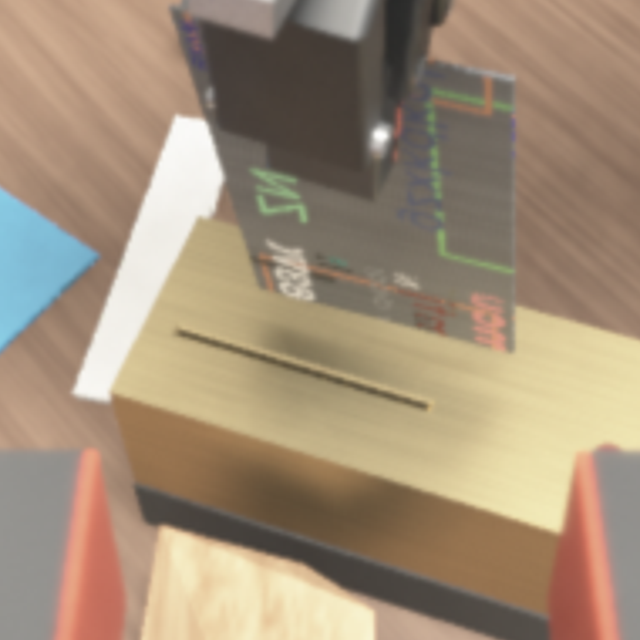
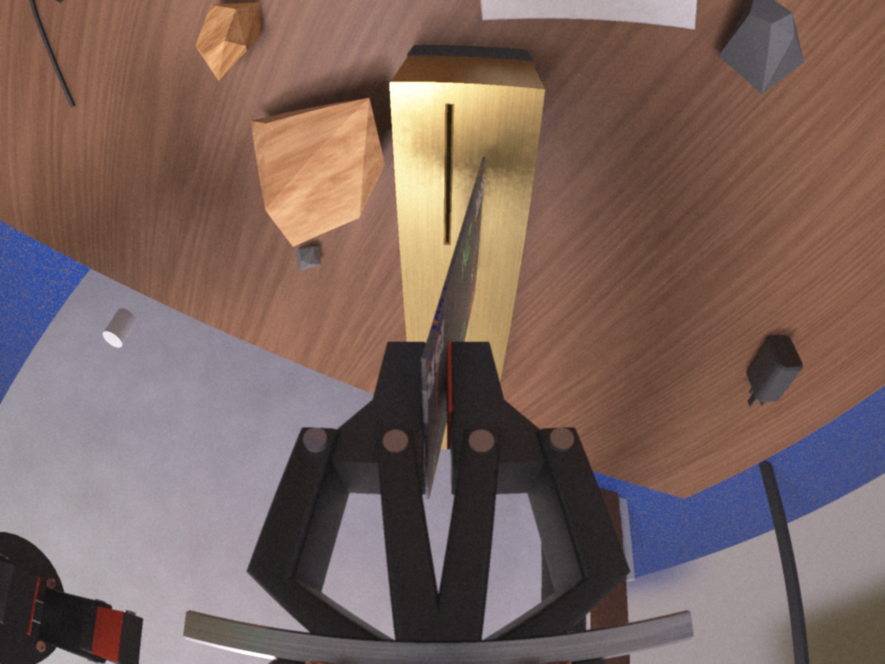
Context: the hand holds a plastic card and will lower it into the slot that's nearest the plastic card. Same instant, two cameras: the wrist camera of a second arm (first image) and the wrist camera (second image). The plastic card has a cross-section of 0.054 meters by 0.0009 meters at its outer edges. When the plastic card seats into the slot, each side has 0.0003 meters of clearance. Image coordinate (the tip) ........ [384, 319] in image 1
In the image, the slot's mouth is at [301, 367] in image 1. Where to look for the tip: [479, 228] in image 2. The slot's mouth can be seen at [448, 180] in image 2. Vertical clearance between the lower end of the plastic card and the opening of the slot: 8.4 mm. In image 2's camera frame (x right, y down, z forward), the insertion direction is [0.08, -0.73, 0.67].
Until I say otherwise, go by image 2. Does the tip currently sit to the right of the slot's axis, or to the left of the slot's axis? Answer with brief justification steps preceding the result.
Tip at [479, 228], slot at [448, 180]
Gap along the axis ≈ 8.4 mm
Pushed straight in, it lands at [479, 215]
Its miss has a component of 33.1 px to the right
Scale that way ≈ 2.86 px/mm
Offset = 33.1 / 2.86 = 11.6 mm
Answer: Right
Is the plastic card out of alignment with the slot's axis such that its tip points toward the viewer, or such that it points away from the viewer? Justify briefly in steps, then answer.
If it were straight, the plastic card would be seen about 34° from end-on
It's seen about 31° from end-on
Its back end leans 34 - 31 = 3° toward the viewer, so its tip points away from the viewer
Answer: Away
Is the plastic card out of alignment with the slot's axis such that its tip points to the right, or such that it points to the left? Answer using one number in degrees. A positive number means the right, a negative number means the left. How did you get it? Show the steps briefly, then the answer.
Tip at [479, 228]
50 mm back along its center line: [455, 327]
If it were straight, that would be at [477, 337]
The difference has a component of 22.6 px to the left
At about 3.85 px/mm, that's 22.6 / 3.85 = 5.9 mm
Its back end leans asin(5.9 / 50) = 7° that way, so its tip points to the right
Answer: 7
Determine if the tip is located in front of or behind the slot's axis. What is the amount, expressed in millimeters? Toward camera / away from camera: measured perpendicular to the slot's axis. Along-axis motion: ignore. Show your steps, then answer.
Image 2: tip at [479, 228], slot at [448, 180]
Image 1: tip at [384, 319], slot at [301, 367]
Let g be the gap along the axis, d the offset away from image 2's camera, and s the offset to the right in image 2
s ≈ 11.6 mm
In image 2 it looks 15.2 mm out along the axis: 0.48 g + 0.88 d - 0.07 s = 15.2
In image 1 it looks 8.5 mm out along the axis: 0.53 g - 0.36 d + 0.77 s = 8.5
Solving: g = 8.4 mm, d = 13.6 mm
Answer: Behind, 13.6 mm
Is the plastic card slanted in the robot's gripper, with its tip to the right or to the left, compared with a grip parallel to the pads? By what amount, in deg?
Right, 11°
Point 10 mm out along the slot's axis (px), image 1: [299, 340]
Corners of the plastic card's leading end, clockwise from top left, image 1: [267, 286], [508, 349], [507, 353], [265, 290]
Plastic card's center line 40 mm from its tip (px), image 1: [366, 210]
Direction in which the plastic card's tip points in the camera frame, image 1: [0.11, 0.42, 0.90]
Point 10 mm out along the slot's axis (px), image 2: [446, 194]
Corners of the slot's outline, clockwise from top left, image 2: [446, 107], [451, 107], [449, 242], [445, 241]
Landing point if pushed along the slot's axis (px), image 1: [383, 341]
